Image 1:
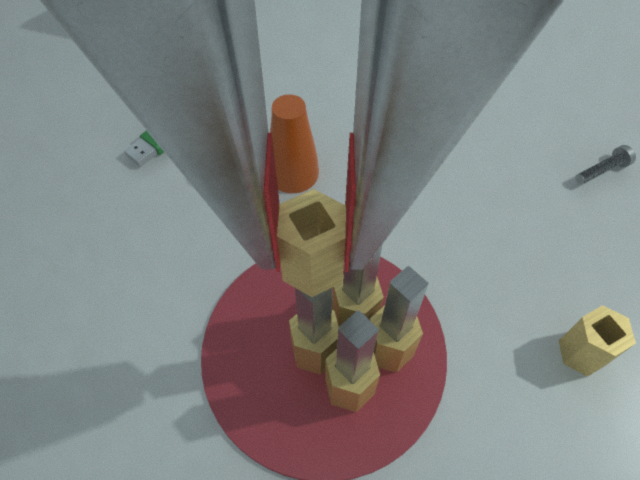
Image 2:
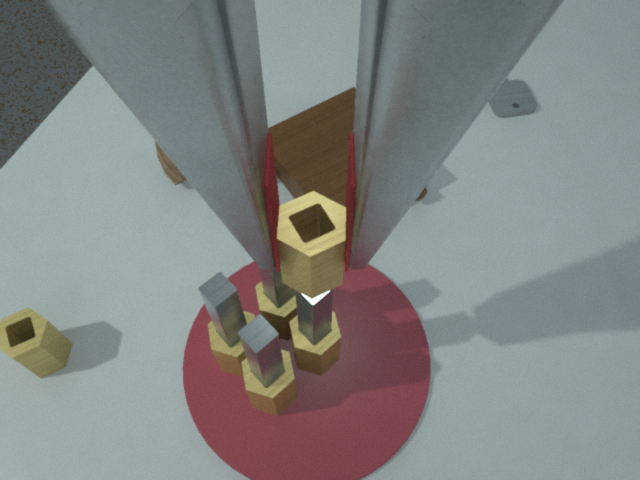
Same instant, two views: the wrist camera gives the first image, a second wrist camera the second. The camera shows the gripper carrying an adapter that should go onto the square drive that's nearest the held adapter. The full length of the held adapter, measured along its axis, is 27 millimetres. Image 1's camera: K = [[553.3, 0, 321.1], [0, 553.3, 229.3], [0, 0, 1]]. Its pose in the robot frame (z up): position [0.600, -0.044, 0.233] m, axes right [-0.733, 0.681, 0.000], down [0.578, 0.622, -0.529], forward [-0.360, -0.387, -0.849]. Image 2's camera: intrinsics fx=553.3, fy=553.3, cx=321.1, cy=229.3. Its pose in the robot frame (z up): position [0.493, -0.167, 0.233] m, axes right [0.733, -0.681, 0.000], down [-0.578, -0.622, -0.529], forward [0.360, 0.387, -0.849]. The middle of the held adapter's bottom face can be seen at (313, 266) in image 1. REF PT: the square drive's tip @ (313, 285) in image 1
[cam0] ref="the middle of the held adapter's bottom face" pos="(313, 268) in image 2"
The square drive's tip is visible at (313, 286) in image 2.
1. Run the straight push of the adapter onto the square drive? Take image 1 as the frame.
Not yet. Twist the adapter 15 deg anticlockwise, as seen from its back end. Then slide it straight on.
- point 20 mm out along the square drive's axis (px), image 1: (312, 255)
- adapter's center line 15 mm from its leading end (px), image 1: (312, 242)
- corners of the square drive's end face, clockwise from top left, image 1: (293, 284), (314, 267), (333, 285), (312, 303)
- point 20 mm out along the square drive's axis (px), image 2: (313, 257)
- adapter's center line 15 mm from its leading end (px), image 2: (312, 244)
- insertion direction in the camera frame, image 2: [0.00, 0.53, 0.85]
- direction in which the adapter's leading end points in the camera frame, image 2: [0.00, 0.53, 0.85]
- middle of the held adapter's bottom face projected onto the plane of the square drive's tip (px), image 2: (313, 286)
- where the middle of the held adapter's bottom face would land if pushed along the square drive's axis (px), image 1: (313, 285)
